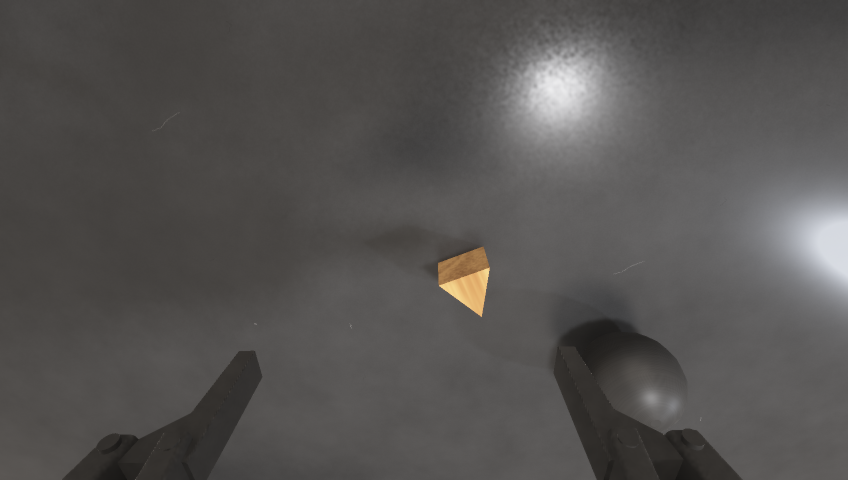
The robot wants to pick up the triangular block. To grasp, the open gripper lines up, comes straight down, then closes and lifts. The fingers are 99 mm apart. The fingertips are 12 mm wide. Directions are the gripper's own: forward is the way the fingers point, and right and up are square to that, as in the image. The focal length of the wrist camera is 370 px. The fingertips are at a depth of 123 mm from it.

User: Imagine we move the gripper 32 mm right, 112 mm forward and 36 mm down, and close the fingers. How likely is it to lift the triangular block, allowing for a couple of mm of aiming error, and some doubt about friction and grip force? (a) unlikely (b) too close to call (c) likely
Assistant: b

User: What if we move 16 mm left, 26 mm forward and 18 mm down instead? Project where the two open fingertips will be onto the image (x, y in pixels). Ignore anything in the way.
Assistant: (257, 350) and (492, 347)

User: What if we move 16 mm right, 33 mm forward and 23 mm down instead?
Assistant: (336, 349) and (563, 346)

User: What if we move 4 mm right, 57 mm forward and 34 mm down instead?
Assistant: (326, 333) and (520, 330)

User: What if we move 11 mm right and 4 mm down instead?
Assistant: (292, 371) and (586, 368)
